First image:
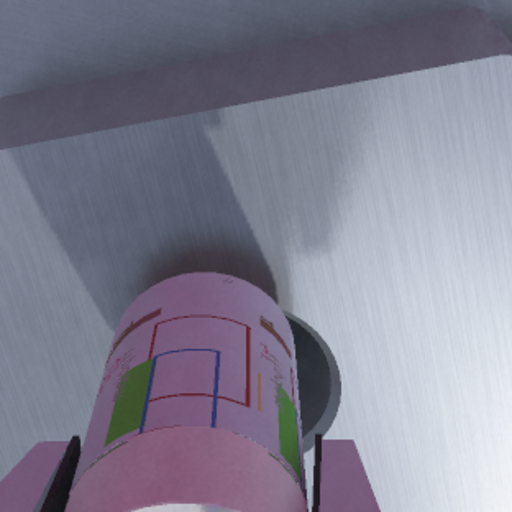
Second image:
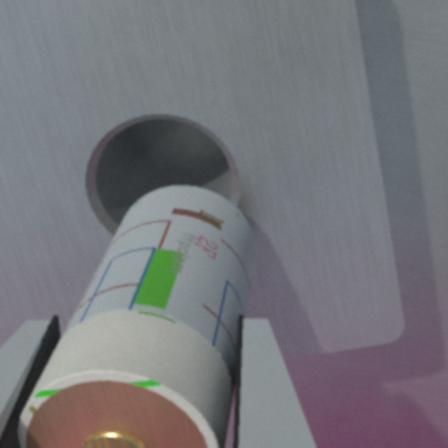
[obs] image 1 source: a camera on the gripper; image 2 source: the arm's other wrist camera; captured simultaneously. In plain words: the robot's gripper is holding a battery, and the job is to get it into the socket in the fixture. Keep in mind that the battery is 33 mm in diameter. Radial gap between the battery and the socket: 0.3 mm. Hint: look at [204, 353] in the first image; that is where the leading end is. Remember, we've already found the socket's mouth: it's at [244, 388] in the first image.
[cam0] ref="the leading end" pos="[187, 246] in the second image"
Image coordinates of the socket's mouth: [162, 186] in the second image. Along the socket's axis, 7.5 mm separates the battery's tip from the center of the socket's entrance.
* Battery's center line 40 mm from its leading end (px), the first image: [190, 501]
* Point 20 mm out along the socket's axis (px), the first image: [233, 454]
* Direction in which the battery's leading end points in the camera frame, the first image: [-0.09, -0.30, 0.95]
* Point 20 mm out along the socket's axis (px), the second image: [151, 228]
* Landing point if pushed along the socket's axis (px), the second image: [190, 230]
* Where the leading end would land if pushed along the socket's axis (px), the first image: [209, 332]
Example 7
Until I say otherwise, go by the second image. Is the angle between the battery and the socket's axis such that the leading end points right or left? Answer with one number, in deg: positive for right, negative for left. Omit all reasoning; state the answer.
4.8
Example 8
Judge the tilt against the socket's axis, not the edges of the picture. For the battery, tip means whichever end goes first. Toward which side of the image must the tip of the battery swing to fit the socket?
Left
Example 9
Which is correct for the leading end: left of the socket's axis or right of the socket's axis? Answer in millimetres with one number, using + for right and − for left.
8.9
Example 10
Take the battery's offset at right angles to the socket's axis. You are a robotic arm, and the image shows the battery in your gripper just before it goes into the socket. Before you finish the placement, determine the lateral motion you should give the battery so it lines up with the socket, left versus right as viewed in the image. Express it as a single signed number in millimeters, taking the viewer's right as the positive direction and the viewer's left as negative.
-8.9 mm
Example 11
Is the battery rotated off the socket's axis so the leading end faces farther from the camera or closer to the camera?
Closer
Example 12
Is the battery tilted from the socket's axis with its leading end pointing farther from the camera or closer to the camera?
Closer
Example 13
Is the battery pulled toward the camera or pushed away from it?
pushed
